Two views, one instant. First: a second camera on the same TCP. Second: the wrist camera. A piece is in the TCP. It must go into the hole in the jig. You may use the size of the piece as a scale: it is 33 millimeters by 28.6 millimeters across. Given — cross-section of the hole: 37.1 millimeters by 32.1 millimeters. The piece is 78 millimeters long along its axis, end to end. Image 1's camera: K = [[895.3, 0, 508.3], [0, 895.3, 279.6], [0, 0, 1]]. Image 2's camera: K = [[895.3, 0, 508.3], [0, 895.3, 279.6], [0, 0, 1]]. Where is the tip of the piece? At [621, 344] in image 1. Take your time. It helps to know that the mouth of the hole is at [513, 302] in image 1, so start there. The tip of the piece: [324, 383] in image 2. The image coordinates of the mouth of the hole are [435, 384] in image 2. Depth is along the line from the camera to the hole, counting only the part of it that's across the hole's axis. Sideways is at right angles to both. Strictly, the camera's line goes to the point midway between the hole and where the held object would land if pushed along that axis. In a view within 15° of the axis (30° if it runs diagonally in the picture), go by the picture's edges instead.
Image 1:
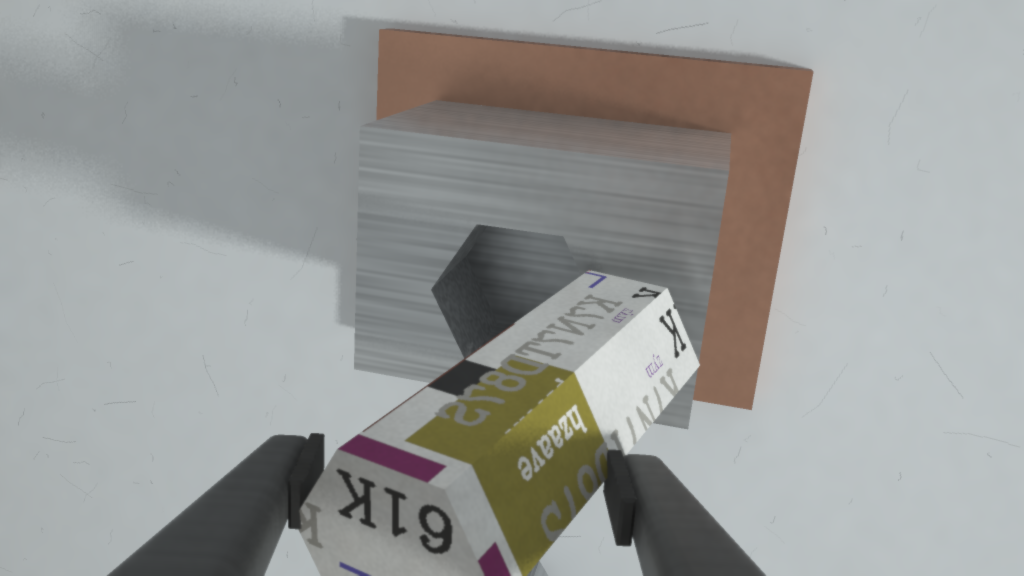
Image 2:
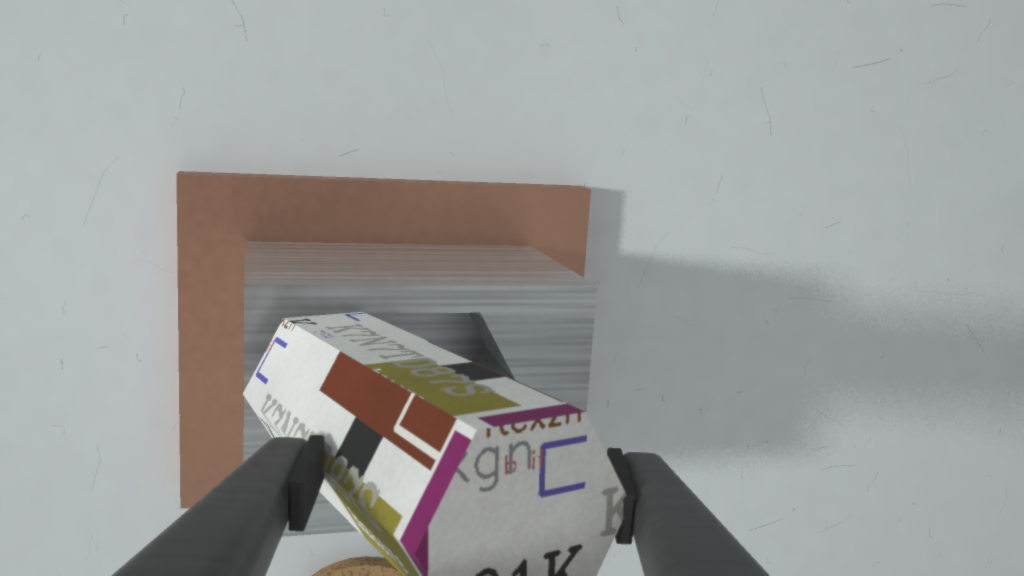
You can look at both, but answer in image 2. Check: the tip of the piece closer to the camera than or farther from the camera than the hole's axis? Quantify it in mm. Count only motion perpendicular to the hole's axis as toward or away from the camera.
12 mm closer
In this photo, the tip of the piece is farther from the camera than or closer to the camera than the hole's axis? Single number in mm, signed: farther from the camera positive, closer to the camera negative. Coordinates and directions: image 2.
-12
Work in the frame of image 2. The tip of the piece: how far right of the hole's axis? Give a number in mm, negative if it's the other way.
-21
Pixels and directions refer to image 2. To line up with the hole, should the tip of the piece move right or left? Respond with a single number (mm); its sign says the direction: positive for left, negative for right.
-21
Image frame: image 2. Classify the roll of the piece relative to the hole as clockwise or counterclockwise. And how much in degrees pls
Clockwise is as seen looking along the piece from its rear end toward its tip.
1.0 deg counterclockwise
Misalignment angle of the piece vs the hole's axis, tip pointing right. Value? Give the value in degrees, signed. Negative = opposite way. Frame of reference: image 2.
-15.5
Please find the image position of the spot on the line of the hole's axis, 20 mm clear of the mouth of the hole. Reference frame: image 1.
[489, 335]
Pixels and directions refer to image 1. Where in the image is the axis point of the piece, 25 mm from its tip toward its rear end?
[567, 395]
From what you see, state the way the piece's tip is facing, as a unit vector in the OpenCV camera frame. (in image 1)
[0.49, -0.30, 0.82]
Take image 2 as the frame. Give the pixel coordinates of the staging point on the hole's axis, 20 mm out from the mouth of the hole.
[454, 416]
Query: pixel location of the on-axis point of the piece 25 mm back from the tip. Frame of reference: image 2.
[372, 416]
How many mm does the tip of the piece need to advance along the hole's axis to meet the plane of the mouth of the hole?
6 mm
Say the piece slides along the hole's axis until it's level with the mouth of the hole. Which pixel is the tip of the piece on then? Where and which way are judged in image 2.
[322, 374]
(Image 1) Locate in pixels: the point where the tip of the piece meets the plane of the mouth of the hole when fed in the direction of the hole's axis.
[624, 333]
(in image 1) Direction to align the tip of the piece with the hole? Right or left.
left
